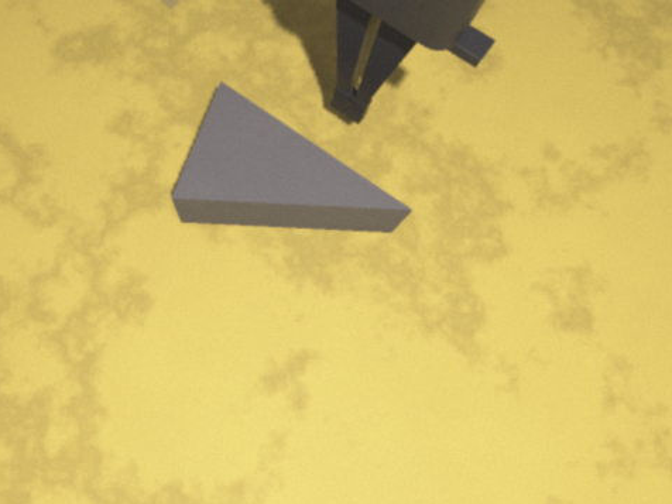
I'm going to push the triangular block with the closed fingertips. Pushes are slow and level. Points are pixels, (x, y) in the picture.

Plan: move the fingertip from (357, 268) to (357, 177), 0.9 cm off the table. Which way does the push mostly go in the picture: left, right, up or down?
up

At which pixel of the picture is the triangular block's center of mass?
(265, 176)

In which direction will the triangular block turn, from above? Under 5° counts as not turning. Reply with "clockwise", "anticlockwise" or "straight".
anticlockwise
